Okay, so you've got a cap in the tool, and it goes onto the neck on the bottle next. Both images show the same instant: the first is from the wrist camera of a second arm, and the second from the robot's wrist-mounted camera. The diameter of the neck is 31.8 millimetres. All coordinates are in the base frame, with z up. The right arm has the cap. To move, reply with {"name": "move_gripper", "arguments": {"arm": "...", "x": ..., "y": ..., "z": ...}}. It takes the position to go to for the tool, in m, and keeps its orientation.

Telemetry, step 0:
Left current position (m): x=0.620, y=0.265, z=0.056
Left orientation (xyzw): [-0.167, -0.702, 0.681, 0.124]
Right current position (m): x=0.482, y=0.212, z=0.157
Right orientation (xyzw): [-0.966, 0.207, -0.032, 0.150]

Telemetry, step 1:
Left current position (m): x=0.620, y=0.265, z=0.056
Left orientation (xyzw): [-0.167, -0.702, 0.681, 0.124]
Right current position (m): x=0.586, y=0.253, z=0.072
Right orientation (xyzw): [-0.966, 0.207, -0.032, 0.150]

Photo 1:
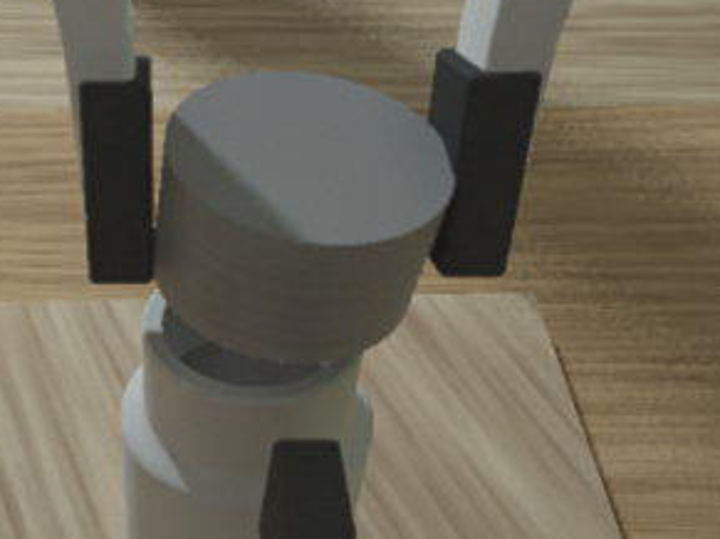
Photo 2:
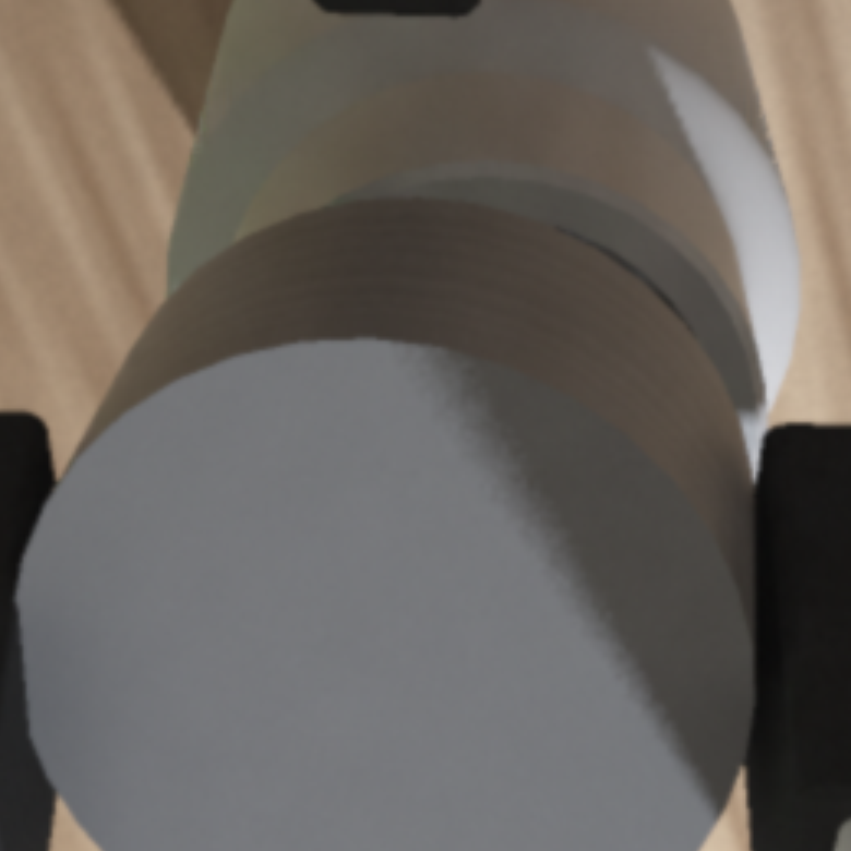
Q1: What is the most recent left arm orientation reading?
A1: [-0.167, -0.702, 0.681, 0.124]
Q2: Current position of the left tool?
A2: x=0.620, y=0.265, z=0.056
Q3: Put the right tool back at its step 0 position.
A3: {"name": "move_gripper", "arguments": {"arm": "right", "x": 0.482, "y": 0.212, "z": 0.157}}
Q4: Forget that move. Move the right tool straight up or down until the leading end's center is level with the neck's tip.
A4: {"name": "move_gripper", "arguments": {"arm": "right", "x": 0.586, "y": 0.253, "z": 0.064}}
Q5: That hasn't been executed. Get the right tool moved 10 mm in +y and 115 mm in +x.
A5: {"name": "move_gripper", "arguments": {"arm": "right", "x": 0.701, "y": 0.263, "z": 0.072}}
